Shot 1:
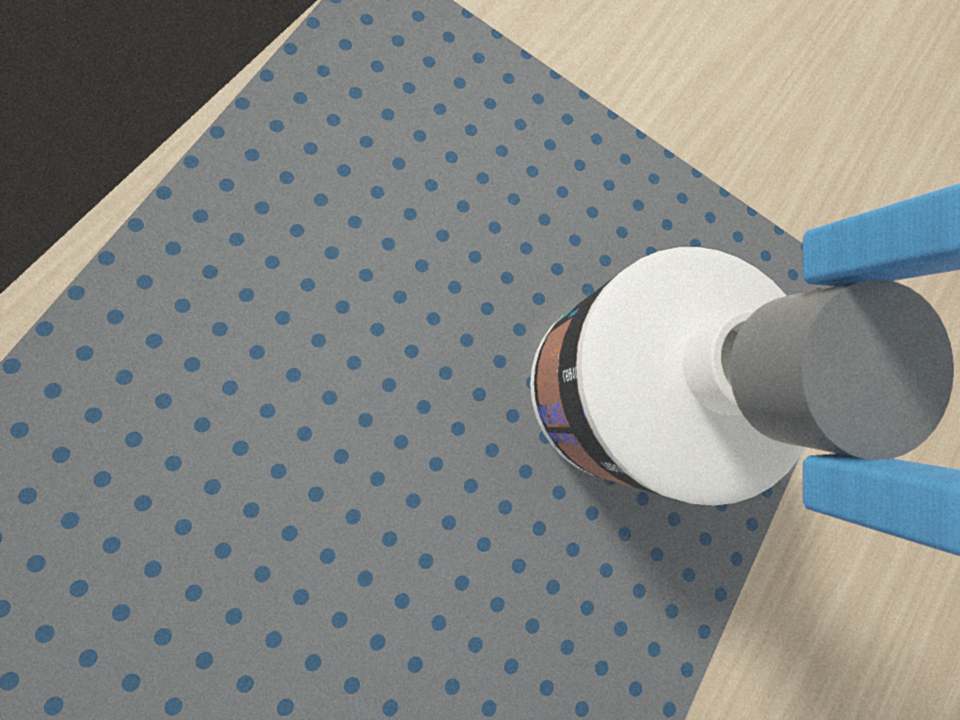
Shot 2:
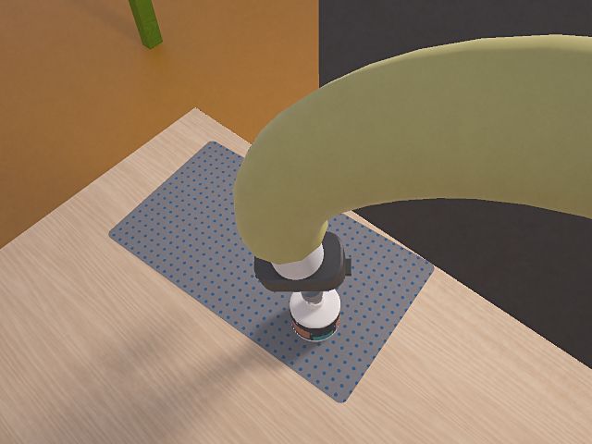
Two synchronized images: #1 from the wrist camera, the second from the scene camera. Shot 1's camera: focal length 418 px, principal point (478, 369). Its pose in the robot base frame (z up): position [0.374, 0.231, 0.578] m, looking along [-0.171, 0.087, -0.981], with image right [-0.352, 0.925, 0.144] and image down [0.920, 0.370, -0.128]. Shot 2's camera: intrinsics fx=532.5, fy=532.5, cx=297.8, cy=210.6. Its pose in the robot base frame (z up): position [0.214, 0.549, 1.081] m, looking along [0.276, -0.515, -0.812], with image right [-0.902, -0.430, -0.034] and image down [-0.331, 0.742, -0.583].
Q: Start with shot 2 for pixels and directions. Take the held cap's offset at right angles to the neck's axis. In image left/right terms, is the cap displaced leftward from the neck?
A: Yes
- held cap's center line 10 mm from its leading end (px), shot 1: (852, 369)
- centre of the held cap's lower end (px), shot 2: (312, 292)
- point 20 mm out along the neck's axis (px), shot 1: (864, 341)
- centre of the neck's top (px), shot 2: (314, 297)
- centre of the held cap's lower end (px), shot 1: (794, 369)
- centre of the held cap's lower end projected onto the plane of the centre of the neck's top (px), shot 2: (312, 296)
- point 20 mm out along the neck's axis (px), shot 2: (314, 289)

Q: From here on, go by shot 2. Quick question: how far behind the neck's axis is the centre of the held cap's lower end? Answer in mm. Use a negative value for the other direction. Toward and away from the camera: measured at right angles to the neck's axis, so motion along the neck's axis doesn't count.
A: +2.3

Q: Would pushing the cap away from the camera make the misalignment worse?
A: Yes
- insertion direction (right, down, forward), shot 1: [-0.14, 0.13, 0.98]
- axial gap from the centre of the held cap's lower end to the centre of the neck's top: 9.4 mm
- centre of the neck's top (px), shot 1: (760, 361)
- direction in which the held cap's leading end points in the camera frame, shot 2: [0.16, 0.57, 0.80]
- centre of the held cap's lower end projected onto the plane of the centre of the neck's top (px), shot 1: (752, 375)

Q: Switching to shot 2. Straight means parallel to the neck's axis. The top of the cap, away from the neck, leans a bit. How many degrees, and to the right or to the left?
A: 7° to the left
